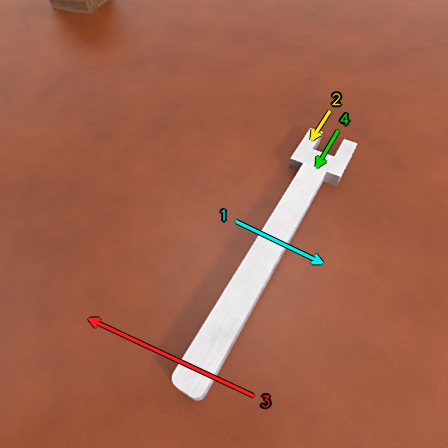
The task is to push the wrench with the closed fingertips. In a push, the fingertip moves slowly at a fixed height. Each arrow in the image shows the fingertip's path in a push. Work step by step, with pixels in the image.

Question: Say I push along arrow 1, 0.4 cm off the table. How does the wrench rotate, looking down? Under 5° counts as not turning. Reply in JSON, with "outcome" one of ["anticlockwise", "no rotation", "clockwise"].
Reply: Center of mass: [282, 224]
Path: [236, 221] to [321, 262]
Looking along the push, its line passes 1.2 cm right of the center of mass.
Pushing on the right turns it counterclockwise.
Answer: {"outcome": "anticlockwise"}
